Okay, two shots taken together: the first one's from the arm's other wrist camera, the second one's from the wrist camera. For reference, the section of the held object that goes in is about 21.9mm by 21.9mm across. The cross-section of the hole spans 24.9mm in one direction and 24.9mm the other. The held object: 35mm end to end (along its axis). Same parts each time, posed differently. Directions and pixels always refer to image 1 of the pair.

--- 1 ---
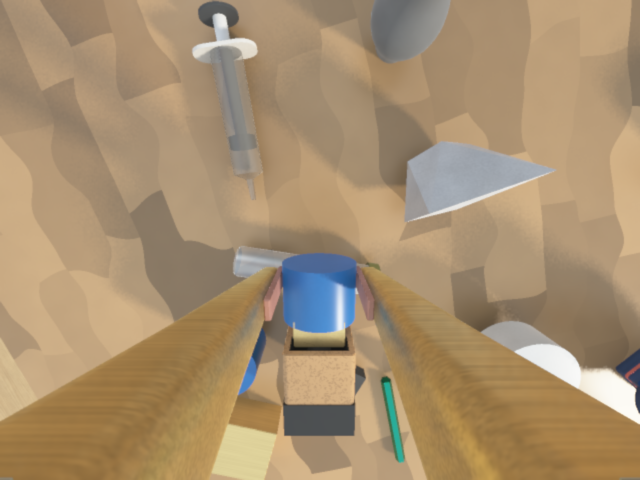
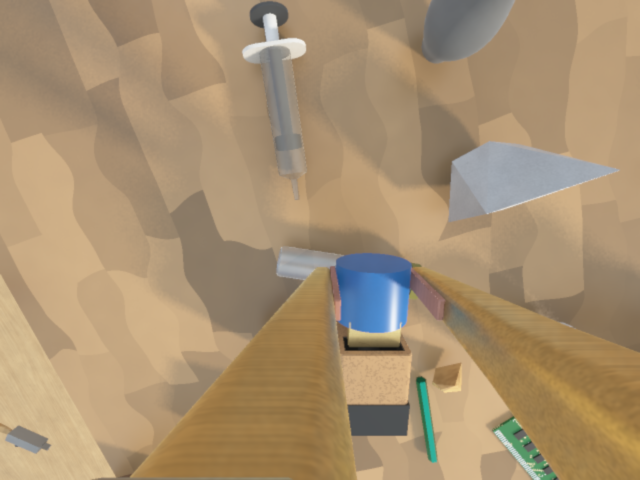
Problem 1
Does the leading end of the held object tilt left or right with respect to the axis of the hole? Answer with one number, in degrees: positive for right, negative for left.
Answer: 0.0

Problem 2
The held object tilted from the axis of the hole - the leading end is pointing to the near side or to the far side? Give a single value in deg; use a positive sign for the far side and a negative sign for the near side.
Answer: 0.0

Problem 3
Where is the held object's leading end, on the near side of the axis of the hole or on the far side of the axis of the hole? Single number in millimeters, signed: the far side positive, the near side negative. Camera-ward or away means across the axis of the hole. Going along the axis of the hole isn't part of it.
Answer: 0
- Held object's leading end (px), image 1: (319, 333)
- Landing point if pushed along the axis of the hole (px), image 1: (319, 333)

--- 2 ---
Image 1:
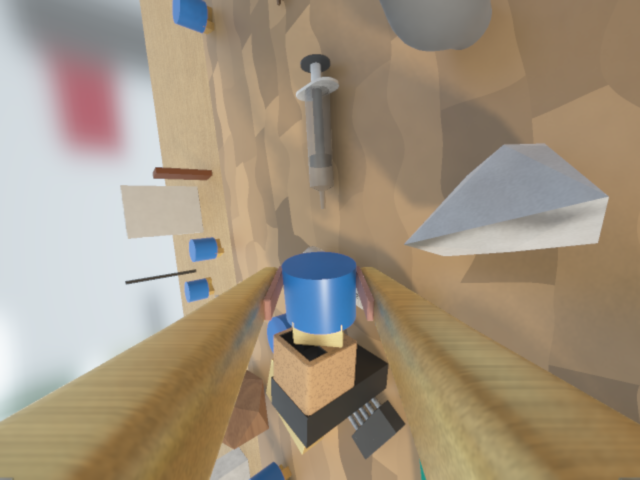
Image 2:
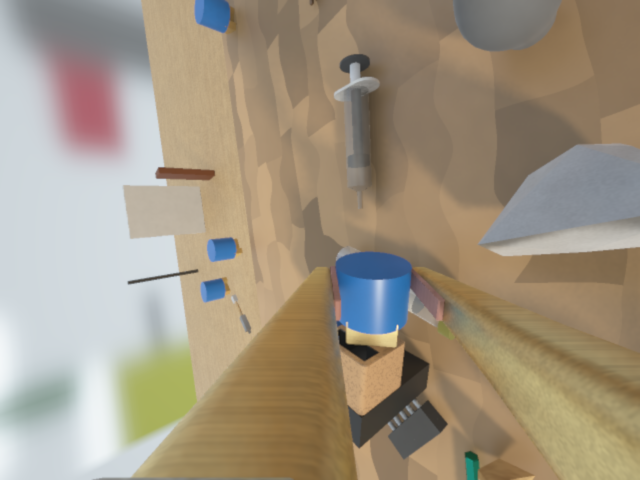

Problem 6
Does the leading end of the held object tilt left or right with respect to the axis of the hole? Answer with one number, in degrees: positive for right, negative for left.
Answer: 3.8

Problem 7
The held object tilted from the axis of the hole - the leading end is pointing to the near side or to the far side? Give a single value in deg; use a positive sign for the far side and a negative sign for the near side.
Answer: 8.3

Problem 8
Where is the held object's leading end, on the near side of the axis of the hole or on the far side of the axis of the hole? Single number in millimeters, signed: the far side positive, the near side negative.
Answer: -3
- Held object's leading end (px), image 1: (321, 330)
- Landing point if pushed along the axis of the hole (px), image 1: (321, 341)

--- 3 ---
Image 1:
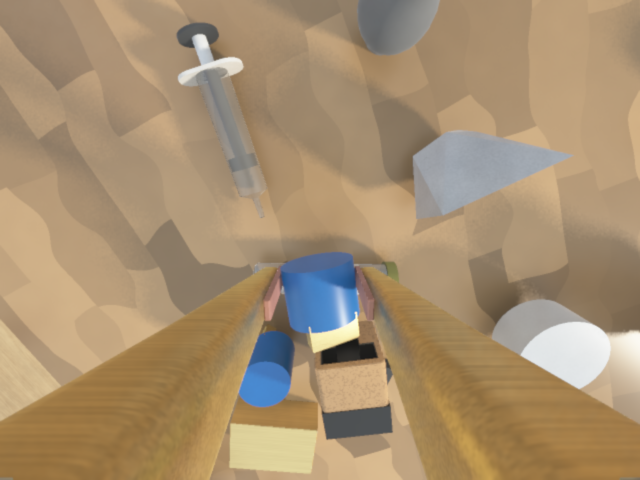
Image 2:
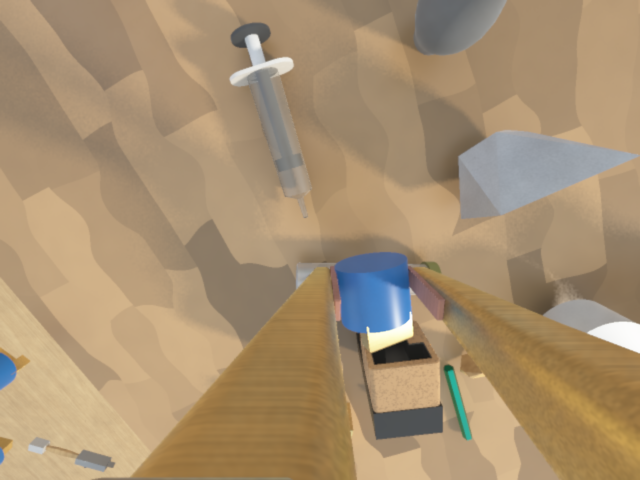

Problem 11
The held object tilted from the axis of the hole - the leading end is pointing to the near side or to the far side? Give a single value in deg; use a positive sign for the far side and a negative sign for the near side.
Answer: -6.7

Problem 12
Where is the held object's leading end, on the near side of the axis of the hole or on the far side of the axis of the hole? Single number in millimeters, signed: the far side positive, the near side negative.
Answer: -3
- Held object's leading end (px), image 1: (327, 333)
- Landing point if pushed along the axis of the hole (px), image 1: (330, 348)

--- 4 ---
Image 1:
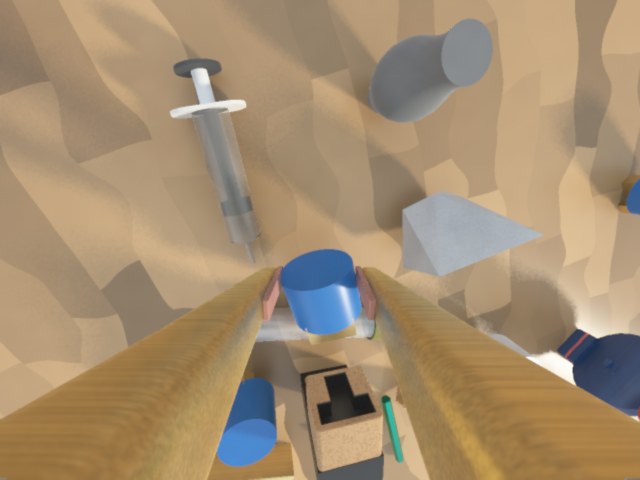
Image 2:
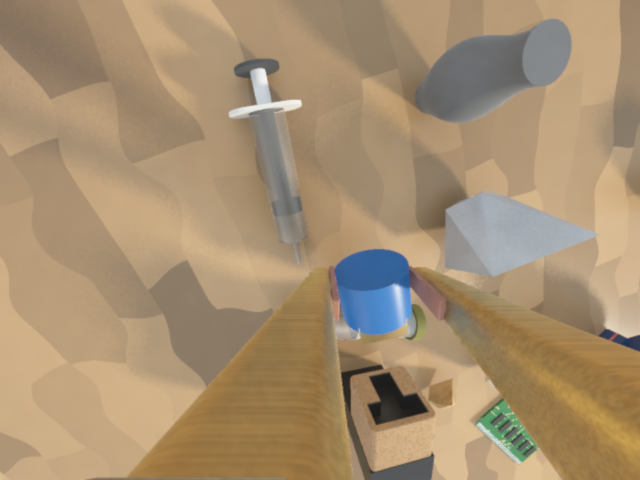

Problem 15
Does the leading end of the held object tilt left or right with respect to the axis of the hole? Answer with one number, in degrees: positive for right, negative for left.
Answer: 9.7

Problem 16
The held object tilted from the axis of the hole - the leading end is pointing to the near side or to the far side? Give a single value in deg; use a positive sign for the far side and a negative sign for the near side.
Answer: 13.0

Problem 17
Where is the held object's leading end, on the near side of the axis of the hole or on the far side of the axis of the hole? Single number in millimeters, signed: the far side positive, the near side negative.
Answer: 14
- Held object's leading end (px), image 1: (331, 323)
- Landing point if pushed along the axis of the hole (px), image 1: (333, 371)

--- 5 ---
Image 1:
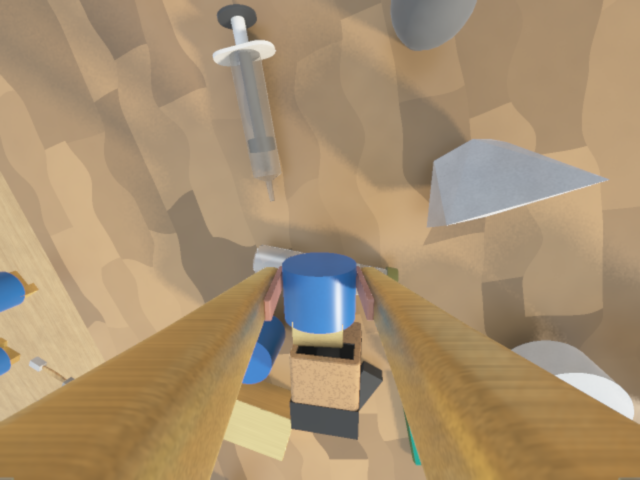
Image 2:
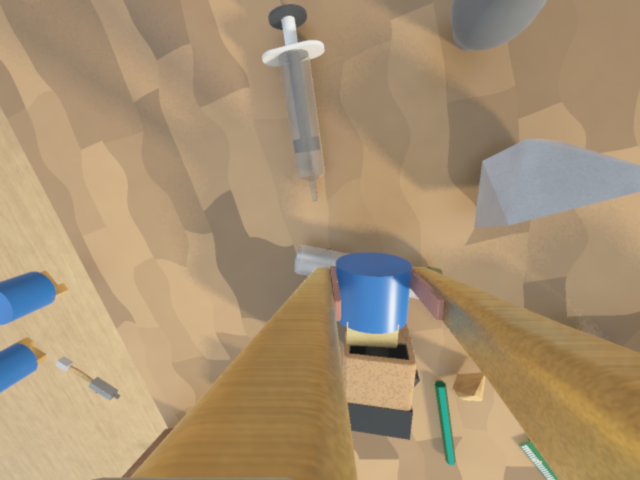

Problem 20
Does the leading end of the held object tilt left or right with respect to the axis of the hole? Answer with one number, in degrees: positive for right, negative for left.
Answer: 0.0

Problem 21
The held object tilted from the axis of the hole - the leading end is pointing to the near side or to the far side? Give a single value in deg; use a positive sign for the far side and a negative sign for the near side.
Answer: 0.0

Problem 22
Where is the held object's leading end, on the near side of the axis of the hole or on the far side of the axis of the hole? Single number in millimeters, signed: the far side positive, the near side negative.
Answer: 1
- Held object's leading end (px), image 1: (320, 331)
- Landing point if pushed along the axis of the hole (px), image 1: (320, 336)
